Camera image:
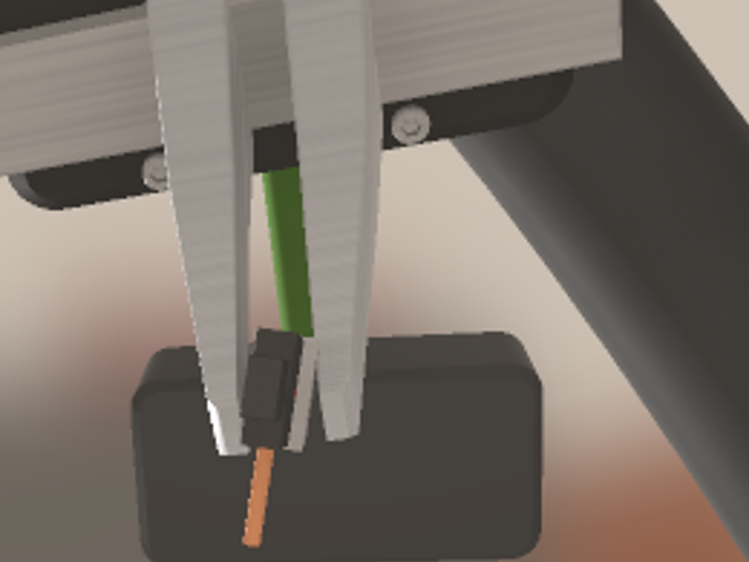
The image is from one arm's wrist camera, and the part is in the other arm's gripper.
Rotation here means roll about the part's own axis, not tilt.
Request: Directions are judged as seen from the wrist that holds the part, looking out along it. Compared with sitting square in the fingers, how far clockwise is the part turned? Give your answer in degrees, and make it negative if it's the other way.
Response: -17
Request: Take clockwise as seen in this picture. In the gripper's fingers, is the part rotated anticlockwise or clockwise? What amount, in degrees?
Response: Clockwise, 17°
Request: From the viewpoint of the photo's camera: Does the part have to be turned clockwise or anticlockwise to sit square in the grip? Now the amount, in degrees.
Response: Anticlockwise, 17°
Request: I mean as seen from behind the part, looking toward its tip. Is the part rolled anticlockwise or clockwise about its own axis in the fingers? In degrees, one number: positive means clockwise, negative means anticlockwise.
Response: -17
